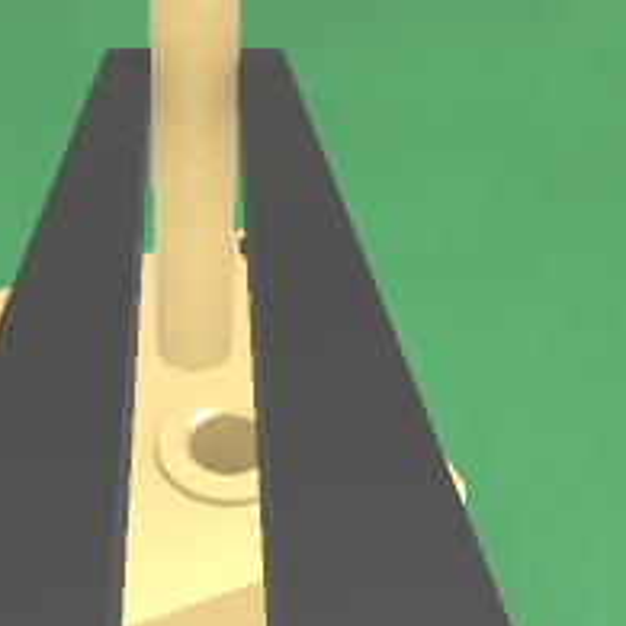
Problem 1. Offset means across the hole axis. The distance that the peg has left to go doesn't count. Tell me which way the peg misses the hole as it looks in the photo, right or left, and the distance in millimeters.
Left, 5 millimeters
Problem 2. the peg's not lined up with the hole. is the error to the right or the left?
to the left
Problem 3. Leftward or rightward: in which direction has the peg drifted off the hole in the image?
Leftward
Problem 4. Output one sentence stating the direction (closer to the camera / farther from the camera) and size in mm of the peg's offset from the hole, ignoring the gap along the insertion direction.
The peg is 2 mm farther from the camera.
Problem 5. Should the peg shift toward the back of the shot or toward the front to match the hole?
Toward the front
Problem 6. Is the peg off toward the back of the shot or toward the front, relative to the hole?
Toward the back
